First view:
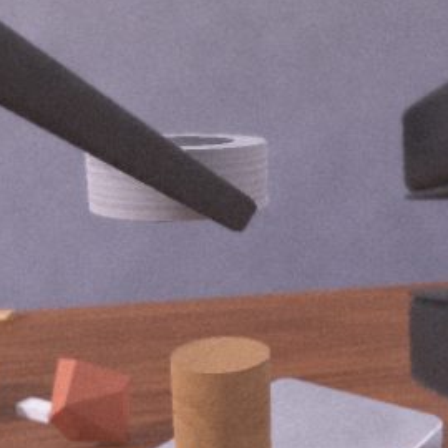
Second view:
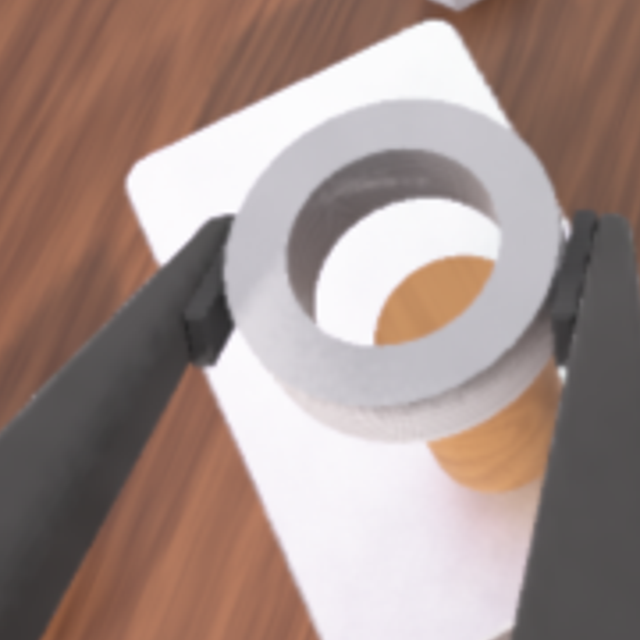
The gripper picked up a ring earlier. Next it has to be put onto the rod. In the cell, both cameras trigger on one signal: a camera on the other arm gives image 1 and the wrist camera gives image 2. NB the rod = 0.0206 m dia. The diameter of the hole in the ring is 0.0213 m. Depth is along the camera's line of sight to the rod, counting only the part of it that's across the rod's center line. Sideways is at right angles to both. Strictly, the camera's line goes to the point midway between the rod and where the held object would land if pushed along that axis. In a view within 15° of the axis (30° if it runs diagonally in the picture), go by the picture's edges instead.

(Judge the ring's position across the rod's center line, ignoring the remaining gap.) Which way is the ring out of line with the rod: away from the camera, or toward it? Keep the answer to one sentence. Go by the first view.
It is out of line toward the camera.
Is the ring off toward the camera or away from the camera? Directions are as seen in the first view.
toward the camera
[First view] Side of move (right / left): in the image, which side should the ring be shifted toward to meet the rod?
Right
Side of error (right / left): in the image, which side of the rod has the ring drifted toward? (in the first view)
Left
